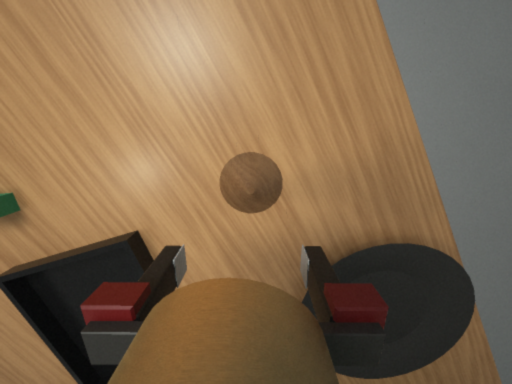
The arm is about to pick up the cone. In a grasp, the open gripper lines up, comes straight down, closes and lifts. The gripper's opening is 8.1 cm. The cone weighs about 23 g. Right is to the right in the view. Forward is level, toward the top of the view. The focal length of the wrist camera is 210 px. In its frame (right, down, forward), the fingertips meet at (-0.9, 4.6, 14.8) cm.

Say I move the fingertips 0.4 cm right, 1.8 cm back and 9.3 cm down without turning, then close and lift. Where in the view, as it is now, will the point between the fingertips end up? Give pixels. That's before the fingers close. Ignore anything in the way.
(251, 222)

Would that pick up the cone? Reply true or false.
false

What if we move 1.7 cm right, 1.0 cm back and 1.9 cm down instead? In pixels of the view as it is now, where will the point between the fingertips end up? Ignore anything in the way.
(265, 253)

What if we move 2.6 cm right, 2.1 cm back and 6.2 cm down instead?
(273, 239)

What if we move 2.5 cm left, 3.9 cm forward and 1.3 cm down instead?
(208, 197)

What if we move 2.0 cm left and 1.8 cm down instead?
(218, 243)

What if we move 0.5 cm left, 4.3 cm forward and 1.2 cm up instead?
(232, 205)

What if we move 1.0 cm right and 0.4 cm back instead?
(257, 262)

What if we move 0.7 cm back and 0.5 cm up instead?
(243, 269)

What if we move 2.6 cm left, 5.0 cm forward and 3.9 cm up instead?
(179, 213)
